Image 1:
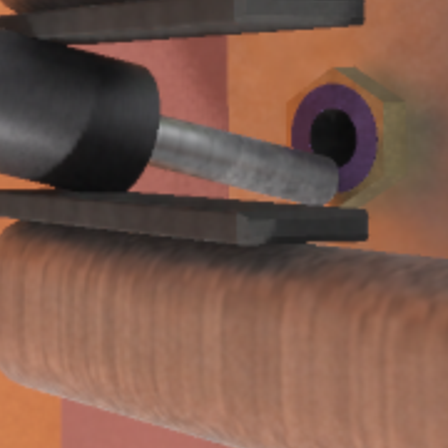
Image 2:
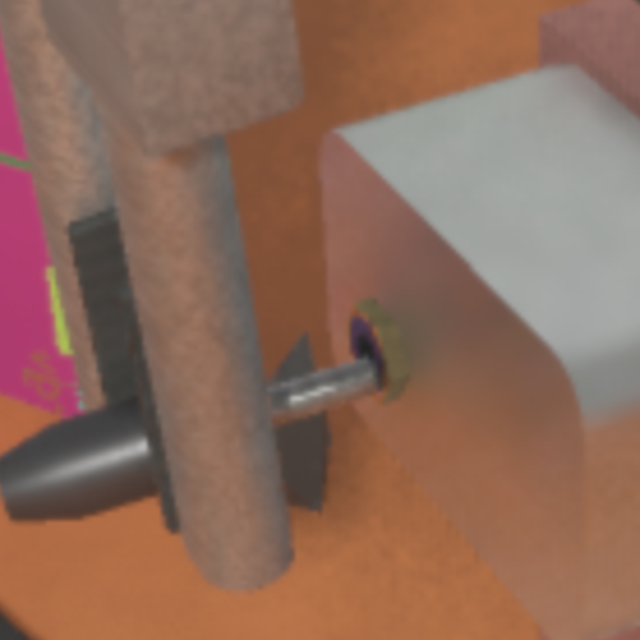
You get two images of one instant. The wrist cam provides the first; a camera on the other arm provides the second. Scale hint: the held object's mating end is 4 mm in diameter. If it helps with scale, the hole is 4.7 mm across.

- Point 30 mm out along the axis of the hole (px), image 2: [101, 439]
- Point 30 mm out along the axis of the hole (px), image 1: [9, 139]
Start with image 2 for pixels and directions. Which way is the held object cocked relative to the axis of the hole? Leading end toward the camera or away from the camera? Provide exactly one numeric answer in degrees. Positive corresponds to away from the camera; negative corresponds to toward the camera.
-16
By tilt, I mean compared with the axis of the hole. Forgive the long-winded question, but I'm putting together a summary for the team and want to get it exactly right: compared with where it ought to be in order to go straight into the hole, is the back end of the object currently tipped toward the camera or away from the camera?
Away
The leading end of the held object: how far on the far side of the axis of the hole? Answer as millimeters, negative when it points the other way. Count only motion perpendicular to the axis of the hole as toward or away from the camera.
-2.7
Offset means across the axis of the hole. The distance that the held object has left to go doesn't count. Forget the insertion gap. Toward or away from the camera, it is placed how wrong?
Too much toward the camera
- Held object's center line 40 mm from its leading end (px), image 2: [8, 489]
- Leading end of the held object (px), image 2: [377, 373]
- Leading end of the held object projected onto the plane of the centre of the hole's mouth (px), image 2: [382, 371]
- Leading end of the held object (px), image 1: [327, 183]
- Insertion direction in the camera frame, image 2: [0.92, -0.31, 0.26]
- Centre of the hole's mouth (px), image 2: [367, 354]
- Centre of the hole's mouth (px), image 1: [333, 138]
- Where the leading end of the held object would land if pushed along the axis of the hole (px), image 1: [333, 183]
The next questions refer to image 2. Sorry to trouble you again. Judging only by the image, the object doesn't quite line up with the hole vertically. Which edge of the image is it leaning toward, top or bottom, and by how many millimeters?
Bottom, 2.2 mm
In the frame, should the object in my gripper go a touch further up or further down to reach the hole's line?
up
